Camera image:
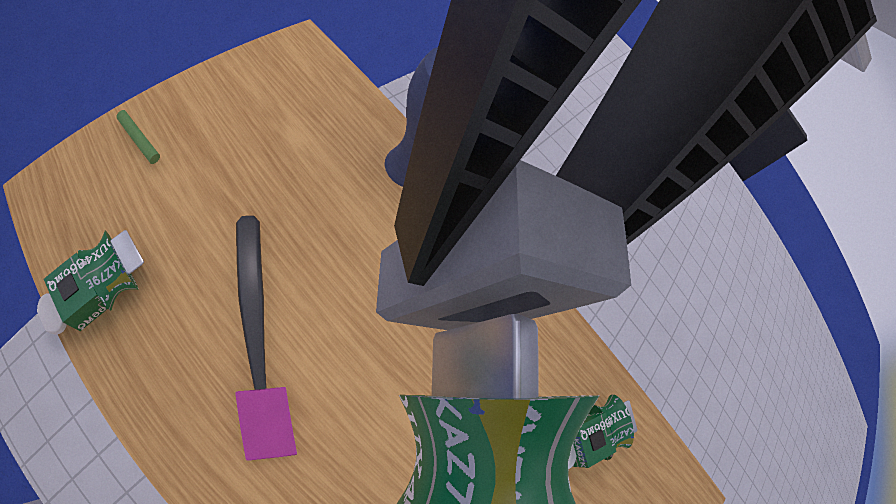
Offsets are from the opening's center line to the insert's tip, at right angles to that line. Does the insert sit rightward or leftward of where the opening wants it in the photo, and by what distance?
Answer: Leftward, 2 mm

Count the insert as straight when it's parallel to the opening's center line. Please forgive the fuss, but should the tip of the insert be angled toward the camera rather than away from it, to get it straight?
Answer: No

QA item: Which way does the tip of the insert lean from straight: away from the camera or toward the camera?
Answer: The tip leans 2° toward the camera.

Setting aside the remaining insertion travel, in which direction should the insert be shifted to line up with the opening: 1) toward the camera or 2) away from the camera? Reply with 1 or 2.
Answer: 2

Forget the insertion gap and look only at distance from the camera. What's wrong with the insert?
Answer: Too close to the camera.

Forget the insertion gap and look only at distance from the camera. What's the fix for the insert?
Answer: Move it away from the camera.
